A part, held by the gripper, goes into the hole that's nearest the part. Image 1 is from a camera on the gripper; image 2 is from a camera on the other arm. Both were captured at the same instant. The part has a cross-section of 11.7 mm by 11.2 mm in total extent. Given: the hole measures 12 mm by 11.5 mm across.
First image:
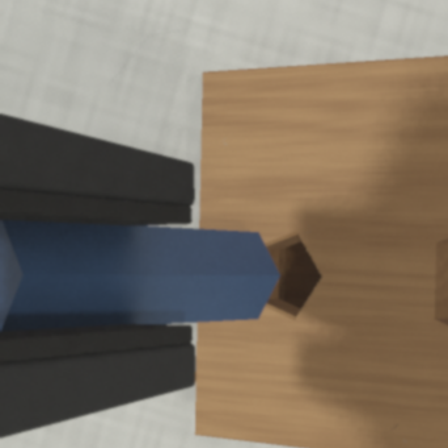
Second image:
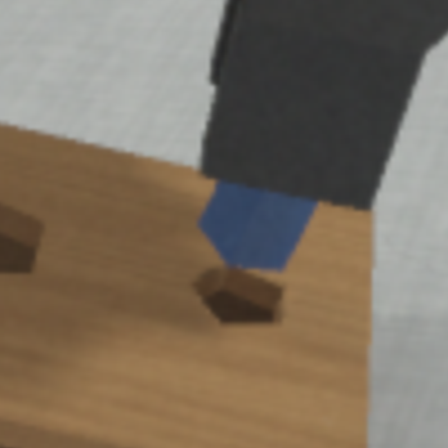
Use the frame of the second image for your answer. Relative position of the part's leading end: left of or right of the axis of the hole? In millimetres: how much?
left, 1.3 mm
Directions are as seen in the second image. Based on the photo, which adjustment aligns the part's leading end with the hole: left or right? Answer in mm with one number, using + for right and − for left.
1.3
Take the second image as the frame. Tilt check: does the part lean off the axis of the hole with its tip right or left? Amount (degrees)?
left, 8°
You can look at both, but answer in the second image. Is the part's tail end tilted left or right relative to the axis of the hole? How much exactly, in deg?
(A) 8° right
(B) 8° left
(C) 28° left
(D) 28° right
A
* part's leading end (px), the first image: [249, 275]
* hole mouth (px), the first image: [284, 275]
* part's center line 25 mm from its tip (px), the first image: [49, 275]
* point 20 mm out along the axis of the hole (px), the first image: [166, 276]
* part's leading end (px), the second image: [245, 240]
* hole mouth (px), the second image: [240, 294]
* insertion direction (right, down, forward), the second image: [-0.21, 0.79, 0.57]
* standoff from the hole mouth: 8.1 mm
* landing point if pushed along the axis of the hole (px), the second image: [230, 291]
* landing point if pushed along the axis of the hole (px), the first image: [291, 275]
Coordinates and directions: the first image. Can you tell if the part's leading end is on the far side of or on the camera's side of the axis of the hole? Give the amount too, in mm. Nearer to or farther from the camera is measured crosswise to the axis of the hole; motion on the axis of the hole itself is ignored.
camera's side, 1.3 mm
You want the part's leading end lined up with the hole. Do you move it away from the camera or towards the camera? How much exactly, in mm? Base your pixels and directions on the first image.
away, 1.3 mm
